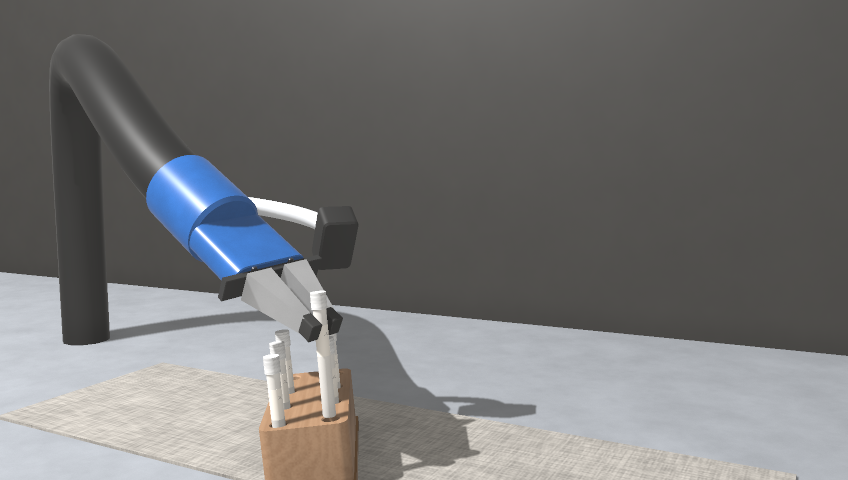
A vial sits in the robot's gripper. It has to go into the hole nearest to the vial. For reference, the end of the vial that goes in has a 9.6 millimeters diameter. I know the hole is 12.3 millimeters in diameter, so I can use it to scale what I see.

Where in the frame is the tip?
x=329, y=415
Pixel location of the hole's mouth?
x=330, y=418
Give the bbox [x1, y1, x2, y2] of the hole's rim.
[322, 415, 339, 421]
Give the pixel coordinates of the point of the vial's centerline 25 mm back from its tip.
x=326, y=382
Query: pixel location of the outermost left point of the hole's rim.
x=322, y=419
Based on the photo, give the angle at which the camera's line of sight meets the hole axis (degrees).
70.5
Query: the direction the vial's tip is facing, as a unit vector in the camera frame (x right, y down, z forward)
[0.08, 0.99, 0.09]
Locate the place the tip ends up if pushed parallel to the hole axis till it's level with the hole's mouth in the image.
x=329, y=418
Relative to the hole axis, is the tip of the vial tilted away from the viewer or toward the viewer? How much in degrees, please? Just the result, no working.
1.9 degrees toward
